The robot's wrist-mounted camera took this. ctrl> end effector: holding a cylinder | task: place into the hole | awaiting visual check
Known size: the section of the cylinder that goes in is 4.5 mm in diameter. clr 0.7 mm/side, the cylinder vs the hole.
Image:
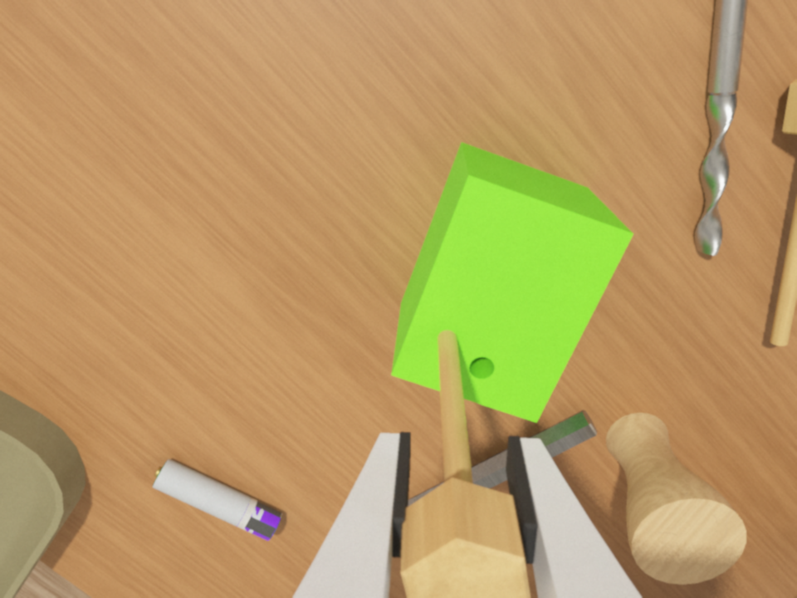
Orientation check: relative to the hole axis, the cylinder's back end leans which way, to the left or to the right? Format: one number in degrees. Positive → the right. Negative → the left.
1
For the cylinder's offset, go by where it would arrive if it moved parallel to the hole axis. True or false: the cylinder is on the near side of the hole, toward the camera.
True
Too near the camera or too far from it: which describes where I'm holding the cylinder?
Too near the camera.
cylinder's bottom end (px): (447, 338)
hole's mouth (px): (481, 368)
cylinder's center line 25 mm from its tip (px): (451, 396)
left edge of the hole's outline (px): (469, 368)
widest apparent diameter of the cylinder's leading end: 19 px
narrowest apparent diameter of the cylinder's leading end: 17 px
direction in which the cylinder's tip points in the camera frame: [0.04, -0.39, 0.92]
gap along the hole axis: 1.6 mm
